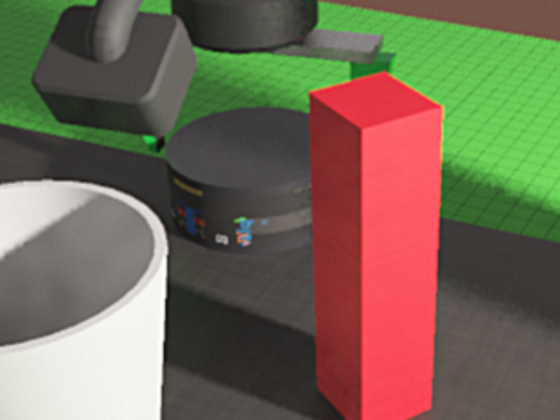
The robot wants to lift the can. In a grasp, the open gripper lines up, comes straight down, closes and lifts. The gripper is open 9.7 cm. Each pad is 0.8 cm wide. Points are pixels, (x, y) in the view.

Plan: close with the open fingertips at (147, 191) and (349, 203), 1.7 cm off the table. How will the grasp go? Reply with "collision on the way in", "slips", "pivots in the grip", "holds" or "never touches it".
holds
